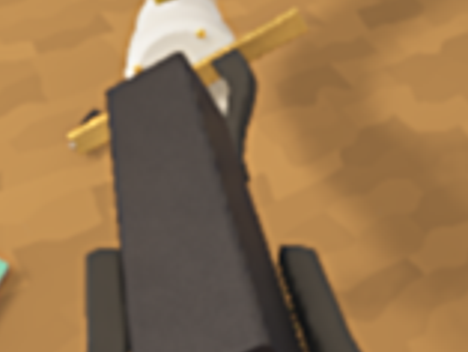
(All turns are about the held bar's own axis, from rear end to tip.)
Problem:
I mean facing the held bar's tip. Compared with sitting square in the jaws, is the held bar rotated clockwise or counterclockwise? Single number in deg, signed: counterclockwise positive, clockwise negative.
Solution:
-32
